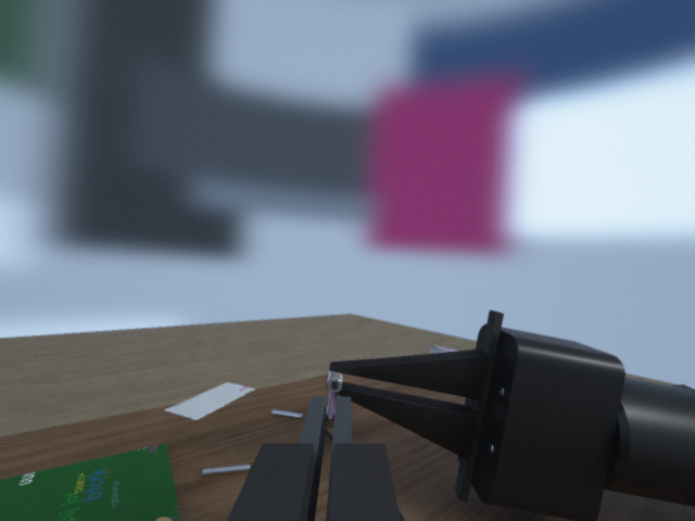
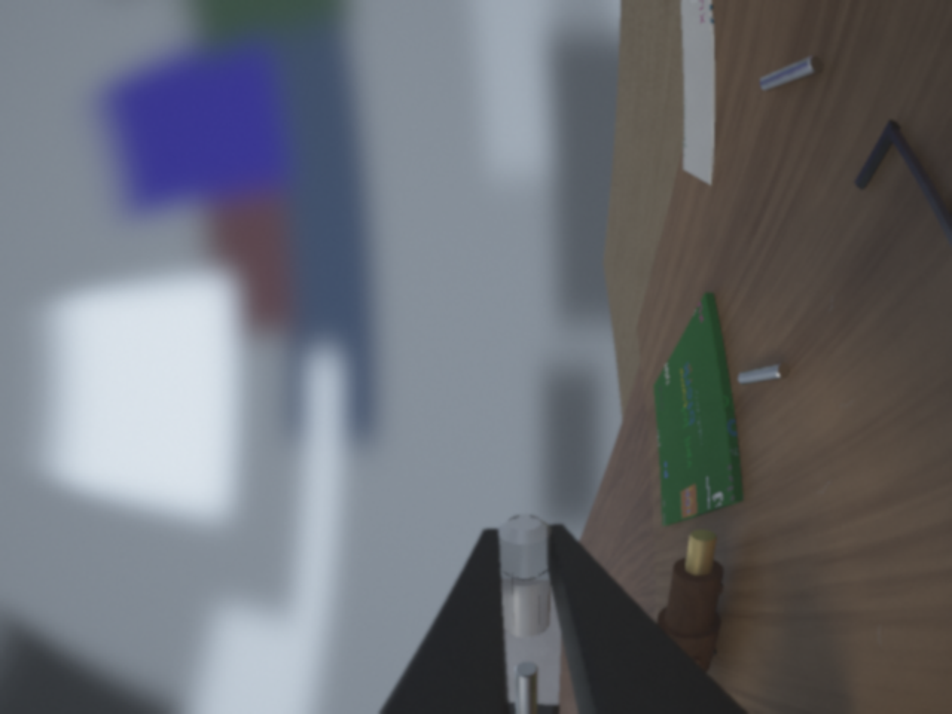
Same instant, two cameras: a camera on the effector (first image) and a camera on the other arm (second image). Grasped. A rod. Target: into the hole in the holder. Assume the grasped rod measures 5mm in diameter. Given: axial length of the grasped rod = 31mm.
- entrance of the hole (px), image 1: [334, 385]
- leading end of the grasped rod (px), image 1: [333, 395]
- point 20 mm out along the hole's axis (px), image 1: [332, 400]
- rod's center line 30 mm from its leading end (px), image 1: [330, 422]
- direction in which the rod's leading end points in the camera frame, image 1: [0.00, 0.00, 1.00]
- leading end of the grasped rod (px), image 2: [526, 668]
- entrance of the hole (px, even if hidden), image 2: [526, 623]
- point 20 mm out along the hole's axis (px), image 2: [526, 686]
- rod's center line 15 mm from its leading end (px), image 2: [526, 709]
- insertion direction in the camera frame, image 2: [-0.06, -0.98, -0.17]
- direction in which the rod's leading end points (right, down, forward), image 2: [-0.06, -0.98, -0.17]
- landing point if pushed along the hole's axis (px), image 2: [526, 622]
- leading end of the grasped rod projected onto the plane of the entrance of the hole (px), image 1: [334, 385]
